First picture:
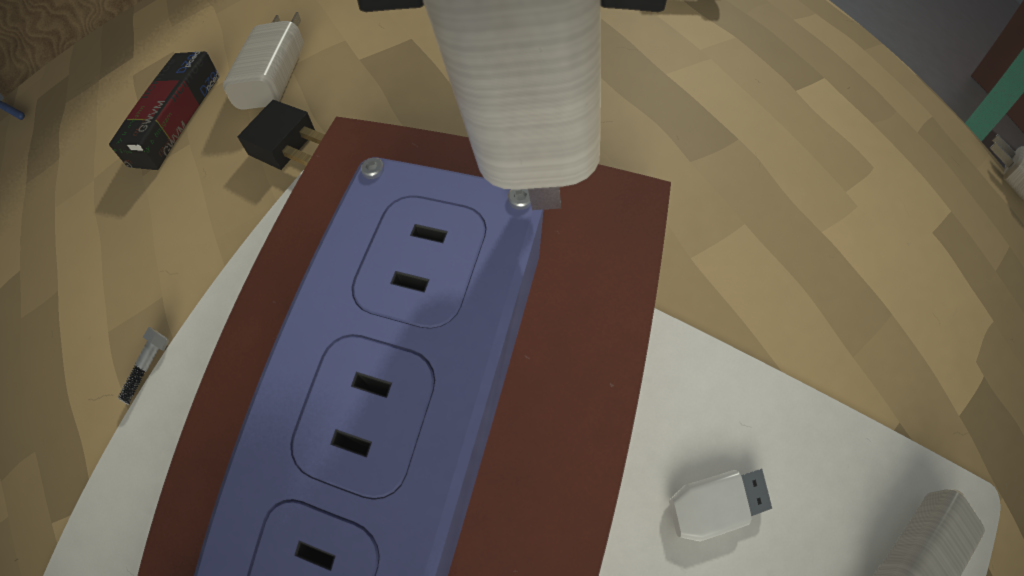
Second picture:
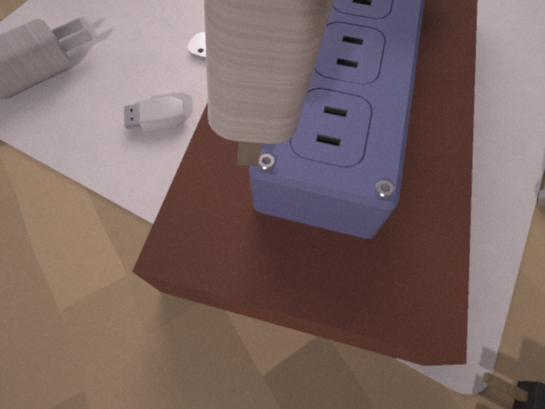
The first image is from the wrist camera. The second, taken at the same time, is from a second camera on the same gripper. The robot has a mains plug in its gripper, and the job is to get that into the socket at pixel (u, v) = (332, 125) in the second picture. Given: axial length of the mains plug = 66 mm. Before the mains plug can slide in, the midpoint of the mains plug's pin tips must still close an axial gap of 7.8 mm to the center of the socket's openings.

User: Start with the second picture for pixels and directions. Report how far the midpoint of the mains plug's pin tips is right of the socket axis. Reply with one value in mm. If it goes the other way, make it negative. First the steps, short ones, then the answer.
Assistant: Bottom at [248, 147], socket at [332, 125]
Gap along the axis ≈ 7.8 mm
Pushed straight in, it lands at [249, 161]
Its miss has a component of 79.0 px left
Scale that way ≈ 2.97 px/mm
Offset = 79.0 / 2.97 = 26.6 mm
Answer: -26.6
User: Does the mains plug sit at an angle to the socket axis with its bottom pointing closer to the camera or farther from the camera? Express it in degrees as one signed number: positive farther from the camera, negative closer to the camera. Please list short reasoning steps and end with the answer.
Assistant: Bottom at [248, 147]
30 mm back along its center line: [257, 68]
If it were straight, that would be at [240, 73]
The difference has a component of 7.7 px farther from the camera
At about 3.2 px/mm, that's 7.7 / 3.2 = 2.4 mm
Its top leans asin(2.4 / 30) = 5° that way, so its bottom points closer to the camera
Answer: -5
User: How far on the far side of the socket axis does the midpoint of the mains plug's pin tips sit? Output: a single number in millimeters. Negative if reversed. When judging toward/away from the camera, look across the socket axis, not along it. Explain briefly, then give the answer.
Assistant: The second picture: bottom at [248, 147], socket at [332, 125]
The first picture: bottom at [545, 182], socket at [419, 256]
Let g be the gap along the axis, d the offset away from the second picture's camera, and s the offset to the right in the second picture
s ≈ -26.7 mm
In the second picture it looks -11.7 mm out along the axis: 0.63 g + 0.77 d + 0.13 s = -11.7
In the first picture it looks 7.2 mm out along the axis: 0.51 g - 0.77 d + 0.37 s = 7.2
Solving: g = 7.8 mm, d = -17.0 mm
Answer: -17.0
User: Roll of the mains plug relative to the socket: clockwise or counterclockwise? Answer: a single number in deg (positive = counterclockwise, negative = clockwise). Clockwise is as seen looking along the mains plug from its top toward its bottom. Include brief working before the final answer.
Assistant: Across its bottom, its midline runs from [238, 146] to [258, 148]
Matched to the socket, that would run from [238, 144] to [258, 150]
So it's rolled about 15° counterclockwise
Answer: +15
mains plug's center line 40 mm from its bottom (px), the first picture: [525, 48]
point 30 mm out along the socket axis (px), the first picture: [393, 173]
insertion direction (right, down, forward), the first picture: [0.00, 0.43, 0.90]
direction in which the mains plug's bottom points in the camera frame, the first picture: [0.13, 0.37, 0.92]
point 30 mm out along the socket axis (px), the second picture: [349, 55]
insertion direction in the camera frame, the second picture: [0.00, 0.43, 0.90]
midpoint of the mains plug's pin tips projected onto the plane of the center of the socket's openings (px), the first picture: [543, 202]
